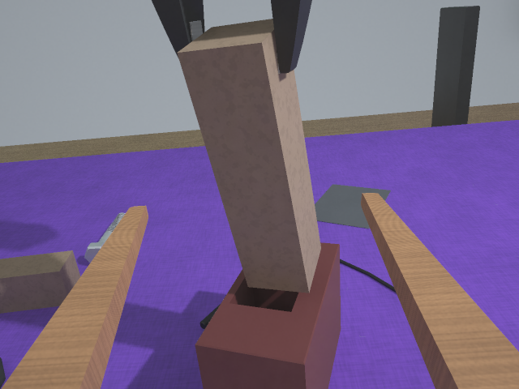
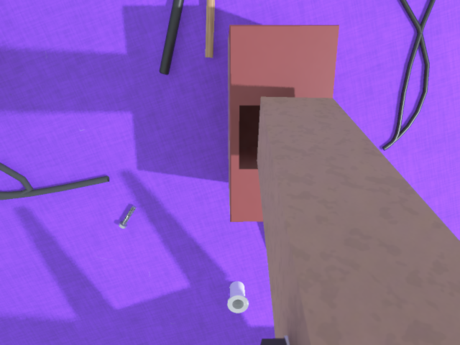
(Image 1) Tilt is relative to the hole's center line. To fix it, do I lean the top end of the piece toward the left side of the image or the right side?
Right side
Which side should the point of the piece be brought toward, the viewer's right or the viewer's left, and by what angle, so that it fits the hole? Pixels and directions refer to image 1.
The viewer's left, 6°
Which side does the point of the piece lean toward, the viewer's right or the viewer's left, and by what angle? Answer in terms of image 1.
The viewer's right, 6°
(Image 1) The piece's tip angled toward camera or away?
away
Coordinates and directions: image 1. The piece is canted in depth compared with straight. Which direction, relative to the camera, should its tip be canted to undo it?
Toward the camera
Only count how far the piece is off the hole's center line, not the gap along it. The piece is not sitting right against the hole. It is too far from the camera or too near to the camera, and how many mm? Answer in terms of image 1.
Too far from the camera, by 3 mm.
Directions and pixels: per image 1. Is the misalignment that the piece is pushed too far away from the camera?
Yes
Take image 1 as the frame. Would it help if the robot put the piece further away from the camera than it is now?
No
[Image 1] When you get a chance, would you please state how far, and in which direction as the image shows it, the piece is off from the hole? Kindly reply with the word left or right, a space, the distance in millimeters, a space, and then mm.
right 11 mm
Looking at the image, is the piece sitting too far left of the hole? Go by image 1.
No
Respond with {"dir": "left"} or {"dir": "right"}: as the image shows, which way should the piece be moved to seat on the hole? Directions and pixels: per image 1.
{"dir": "left"}
